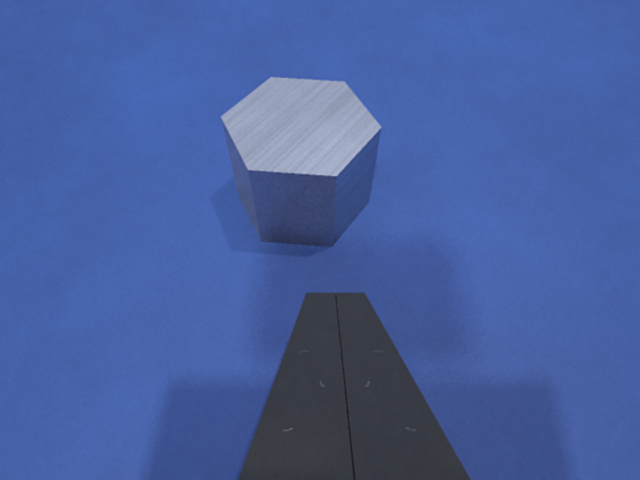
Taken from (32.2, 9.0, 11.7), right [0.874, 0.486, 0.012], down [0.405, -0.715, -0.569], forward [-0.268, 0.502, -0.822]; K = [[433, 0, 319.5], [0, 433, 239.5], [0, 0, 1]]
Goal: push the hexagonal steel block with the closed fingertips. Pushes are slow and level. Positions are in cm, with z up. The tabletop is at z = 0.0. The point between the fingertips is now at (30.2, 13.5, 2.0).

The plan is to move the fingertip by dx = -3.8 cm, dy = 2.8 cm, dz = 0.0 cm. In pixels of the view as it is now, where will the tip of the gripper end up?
(268, 173)

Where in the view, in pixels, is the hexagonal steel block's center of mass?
(301, 163)

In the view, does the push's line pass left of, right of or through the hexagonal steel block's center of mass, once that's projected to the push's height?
Left of it

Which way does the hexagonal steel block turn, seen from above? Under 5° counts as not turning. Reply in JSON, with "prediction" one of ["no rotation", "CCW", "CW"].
{"prediction": "CW"}

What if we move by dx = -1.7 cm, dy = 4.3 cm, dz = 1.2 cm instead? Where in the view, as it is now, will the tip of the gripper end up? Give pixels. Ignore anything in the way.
(354, 138)

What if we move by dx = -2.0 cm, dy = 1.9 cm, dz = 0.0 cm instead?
(303, 217)

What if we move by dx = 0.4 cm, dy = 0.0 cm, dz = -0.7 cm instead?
(348, 323)
